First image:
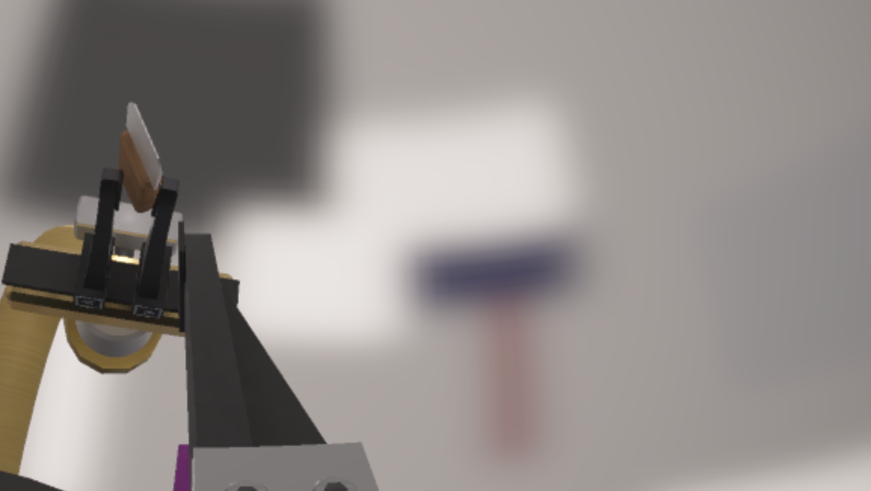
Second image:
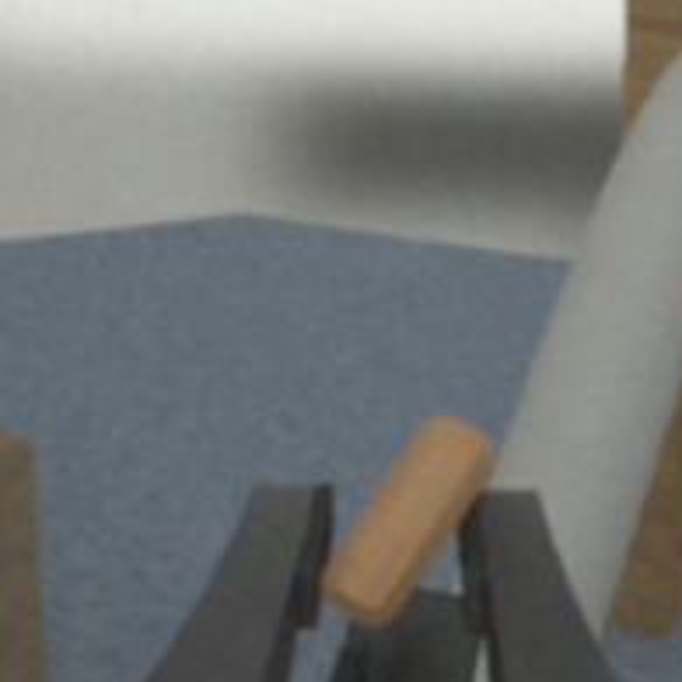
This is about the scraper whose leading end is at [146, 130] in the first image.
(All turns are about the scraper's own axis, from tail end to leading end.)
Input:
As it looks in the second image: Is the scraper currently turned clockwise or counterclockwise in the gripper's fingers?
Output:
Clockwise
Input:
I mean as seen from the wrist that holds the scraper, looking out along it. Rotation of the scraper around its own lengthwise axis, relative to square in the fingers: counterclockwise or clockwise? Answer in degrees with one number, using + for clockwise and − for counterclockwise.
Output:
32
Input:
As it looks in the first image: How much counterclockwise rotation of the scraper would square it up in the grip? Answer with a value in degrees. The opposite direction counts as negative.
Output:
-32
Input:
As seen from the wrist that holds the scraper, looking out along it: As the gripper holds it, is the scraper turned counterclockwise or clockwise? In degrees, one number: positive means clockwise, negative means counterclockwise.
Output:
32
